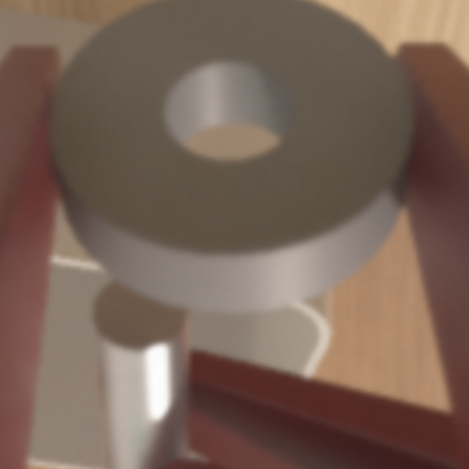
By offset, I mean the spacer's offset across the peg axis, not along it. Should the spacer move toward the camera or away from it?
away
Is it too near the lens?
Yes
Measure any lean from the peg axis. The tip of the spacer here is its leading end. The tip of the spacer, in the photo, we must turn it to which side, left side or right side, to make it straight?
left
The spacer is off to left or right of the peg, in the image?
Right
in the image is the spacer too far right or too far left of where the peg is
too far right
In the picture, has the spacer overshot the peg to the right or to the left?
It has overshot to the right.
